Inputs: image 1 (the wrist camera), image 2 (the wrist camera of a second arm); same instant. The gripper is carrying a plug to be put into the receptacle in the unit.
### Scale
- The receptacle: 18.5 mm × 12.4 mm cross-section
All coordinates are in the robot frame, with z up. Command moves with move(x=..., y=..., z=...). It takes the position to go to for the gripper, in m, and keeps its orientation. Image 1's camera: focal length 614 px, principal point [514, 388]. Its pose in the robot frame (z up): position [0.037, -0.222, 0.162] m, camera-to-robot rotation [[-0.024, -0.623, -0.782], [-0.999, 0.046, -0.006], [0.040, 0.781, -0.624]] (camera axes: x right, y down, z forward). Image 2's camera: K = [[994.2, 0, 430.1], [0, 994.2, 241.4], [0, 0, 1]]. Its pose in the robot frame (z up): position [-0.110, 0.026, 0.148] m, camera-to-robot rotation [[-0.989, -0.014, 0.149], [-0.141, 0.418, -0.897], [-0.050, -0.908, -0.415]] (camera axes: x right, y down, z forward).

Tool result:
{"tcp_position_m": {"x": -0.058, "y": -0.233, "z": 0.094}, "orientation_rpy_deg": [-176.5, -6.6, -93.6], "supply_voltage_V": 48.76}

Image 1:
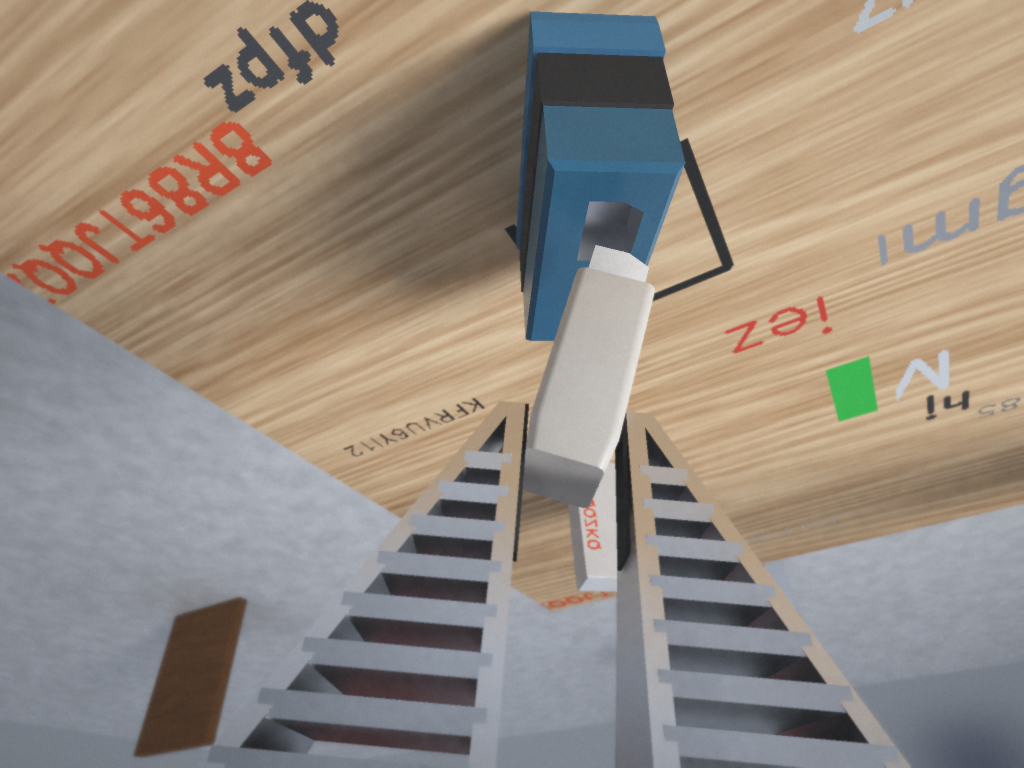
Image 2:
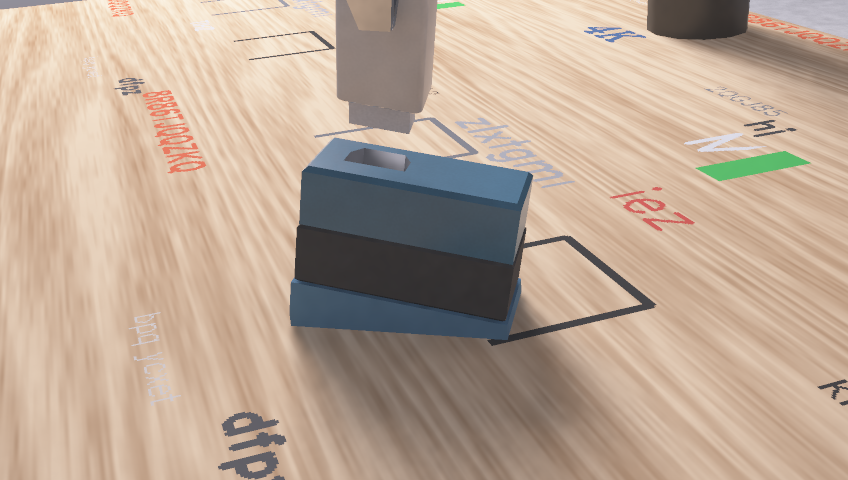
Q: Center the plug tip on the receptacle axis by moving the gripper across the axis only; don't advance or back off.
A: move(x=-0.058, y=-0.233, z=0.094)
